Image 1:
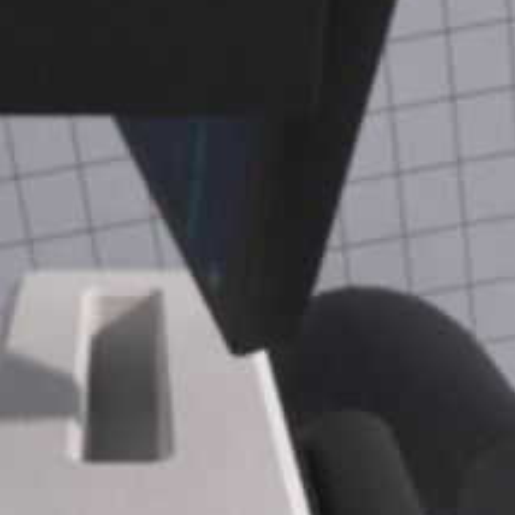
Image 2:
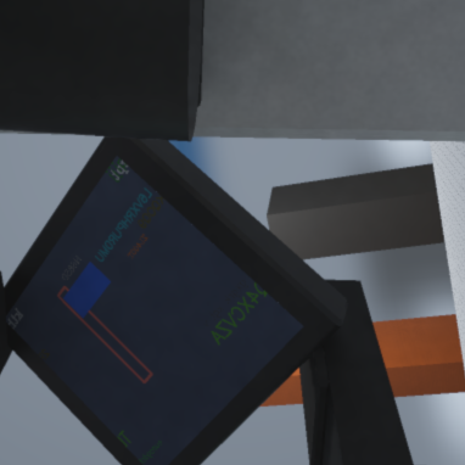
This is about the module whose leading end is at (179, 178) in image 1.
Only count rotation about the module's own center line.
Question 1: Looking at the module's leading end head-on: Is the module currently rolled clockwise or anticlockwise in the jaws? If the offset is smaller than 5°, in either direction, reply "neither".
Clockwise

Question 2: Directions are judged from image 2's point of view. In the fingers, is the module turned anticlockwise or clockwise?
Clockwise

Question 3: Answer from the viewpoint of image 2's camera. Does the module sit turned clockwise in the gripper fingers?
Yes

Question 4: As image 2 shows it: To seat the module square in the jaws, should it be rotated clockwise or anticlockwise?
Anticlockwise
